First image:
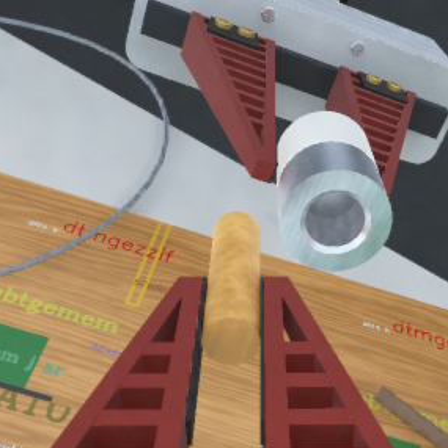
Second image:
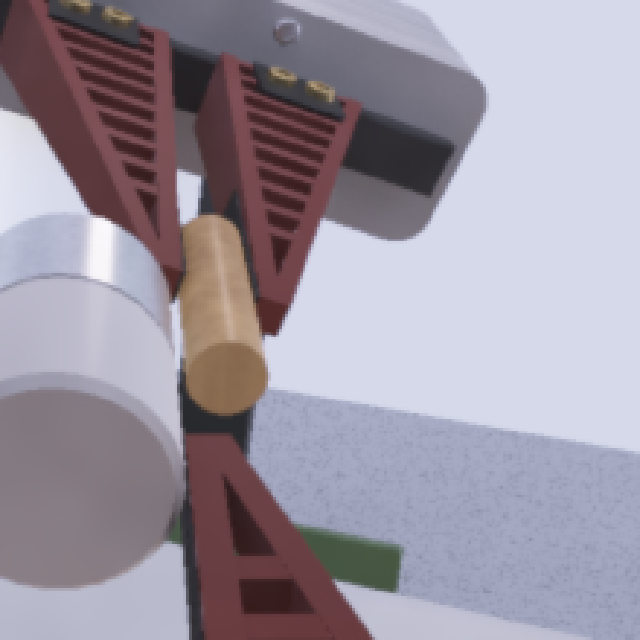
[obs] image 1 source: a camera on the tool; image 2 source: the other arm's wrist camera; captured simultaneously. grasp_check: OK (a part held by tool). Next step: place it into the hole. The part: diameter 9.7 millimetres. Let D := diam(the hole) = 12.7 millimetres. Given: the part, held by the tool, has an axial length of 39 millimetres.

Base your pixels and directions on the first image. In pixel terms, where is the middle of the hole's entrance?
(335, 223)

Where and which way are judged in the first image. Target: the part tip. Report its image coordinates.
(237, 232)

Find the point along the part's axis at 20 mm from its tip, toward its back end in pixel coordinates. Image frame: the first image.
(234, 282)

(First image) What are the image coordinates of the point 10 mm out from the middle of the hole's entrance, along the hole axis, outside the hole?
(340, 246)

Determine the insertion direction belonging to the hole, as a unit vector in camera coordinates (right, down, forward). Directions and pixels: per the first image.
[-0.02, -0.57, 0.82]

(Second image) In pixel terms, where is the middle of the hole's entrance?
(66, 311)

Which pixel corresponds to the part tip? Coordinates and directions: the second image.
(227, 378)

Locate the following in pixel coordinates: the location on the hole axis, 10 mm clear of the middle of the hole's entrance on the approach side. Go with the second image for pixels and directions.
(69, 275)

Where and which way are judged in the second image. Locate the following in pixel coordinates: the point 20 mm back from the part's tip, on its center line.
(216, 304)

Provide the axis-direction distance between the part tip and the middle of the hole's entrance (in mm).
0

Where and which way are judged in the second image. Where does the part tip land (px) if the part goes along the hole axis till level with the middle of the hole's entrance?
(227, 379)

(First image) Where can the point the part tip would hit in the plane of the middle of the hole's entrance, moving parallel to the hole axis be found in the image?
(237, 231)

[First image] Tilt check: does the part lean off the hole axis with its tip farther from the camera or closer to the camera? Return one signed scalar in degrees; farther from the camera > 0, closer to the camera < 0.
0

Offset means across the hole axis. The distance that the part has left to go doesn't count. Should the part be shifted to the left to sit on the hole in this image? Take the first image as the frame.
No

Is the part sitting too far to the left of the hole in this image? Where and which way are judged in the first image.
Yes

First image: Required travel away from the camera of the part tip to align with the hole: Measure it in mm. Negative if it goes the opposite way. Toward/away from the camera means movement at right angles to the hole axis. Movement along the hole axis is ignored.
0
